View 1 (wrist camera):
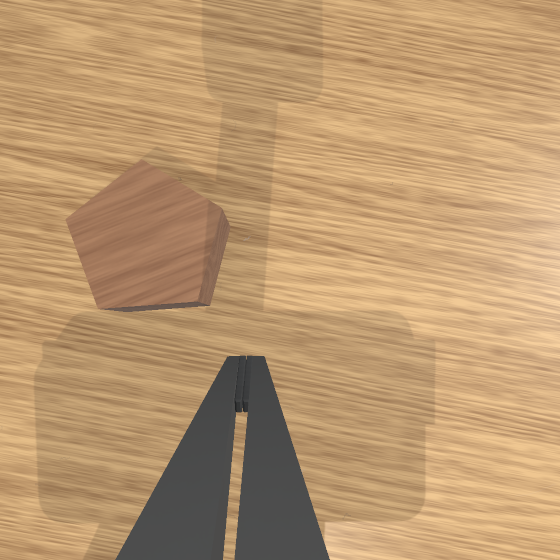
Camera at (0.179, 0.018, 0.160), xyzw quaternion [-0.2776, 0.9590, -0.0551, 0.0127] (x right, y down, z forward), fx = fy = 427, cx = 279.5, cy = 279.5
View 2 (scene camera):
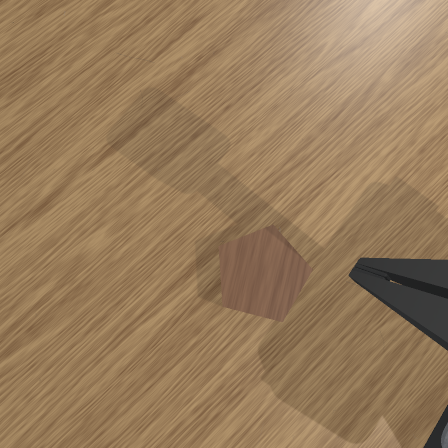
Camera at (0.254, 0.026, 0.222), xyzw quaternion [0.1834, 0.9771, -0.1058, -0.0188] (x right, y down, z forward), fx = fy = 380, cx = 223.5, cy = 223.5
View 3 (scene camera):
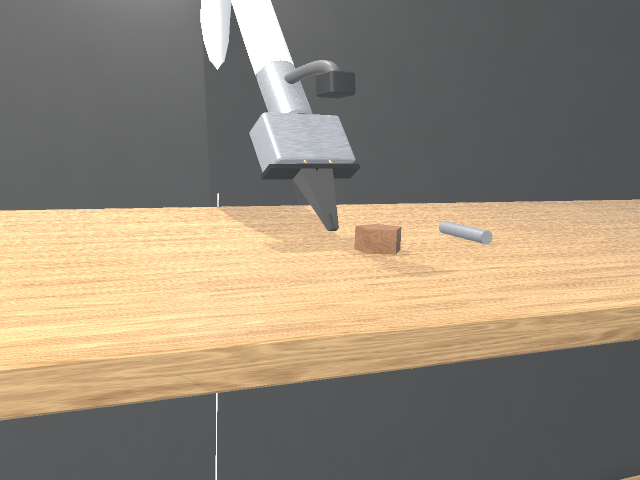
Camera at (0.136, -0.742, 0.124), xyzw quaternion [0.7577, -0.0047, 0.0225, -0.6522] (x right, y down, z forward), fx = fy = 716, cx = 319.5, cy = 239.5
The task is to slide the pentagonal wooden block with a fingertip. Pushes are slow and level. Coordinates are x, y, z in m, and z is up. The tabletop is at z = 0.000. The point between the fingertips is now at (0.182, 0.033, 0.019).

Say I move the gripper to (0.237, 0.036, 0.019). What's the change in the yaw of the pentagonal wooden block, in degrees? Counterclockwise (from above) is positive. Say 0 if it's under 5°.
-24

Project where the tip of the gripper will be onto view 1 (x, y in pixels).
(99, 279)

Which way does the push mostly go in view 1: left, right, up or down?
left

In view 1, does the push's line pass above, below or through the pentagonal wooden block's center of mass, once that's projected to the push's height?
Below it

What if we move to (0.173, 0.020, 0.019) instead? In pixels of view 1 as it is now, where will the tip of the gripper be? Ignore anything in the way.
(291, 341)

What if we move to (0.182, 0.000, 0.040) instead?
(304, 266)

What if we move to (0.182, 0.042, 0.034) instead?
(225, 392)

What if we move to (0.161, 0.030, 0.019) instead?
(305, 390)
